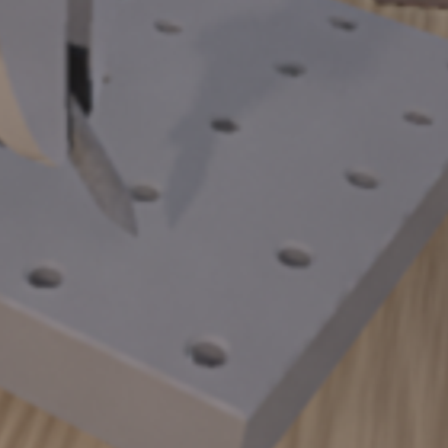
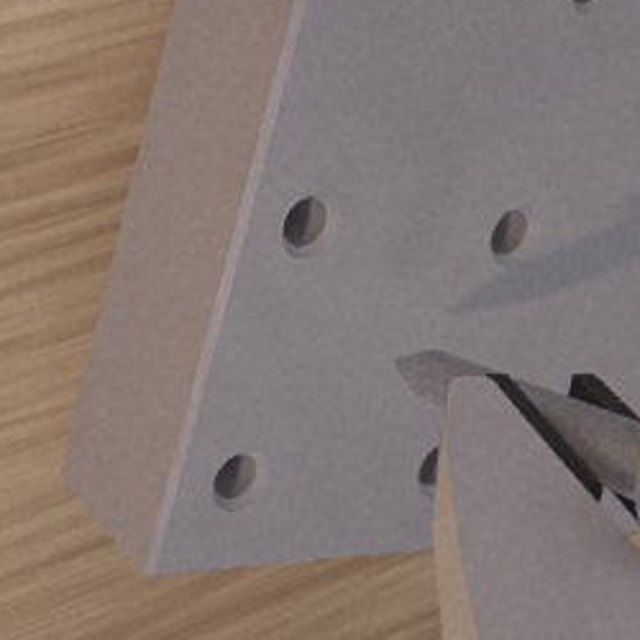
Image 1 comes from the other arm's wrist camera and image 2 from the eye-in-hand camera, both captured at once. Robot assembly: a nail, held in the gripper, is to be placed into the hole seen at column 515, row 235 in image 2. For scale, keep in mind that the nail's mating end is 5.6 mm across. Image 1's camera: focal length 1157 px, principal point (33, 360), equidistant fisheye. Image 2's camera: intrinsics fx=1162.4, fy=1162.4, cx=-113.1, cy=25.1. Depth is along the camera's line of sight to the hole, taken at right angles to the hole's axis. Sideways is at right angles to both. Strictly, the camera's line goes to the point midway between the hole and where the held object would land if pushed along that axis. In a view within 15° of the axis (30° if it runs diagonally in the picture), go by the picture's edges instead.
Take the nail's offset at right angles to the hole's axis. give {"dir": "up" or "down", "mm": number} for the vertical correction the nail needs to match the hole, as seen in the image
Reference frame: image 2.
{"dir": "up", "mm": 19.2}

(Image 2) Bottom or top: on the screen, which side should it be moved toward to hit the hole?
top

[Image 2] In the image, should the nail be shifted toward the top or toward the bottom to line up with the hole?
Toward the top

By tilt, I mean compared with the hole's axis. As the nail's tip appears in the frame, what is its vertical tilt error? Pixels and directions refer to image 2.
Tip tilted down

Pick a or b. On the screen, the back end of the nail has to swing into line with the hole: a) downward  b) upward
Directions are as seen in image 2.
a

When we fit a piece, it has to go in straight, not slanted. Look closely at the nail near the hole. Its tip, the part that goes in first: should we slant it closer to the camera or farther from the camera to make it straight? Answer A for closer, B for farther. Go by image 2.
A

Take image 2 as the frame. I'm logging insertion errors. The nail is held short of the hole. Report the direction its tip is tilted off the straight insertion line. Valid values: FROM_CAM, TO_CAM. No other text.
FROM_CAM

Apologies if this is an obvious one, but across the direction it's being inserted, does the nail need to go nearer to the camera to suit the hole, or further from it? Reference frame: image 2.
further

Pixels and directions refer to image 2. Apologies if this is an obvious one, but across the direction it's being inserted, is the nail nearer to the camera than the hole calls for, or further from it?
nearer

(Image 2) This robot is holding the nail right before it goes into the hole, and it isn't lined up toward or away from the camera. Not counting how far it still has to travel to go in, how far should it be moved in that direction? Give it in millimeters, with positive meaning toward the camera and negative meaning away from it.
-17.4 mm
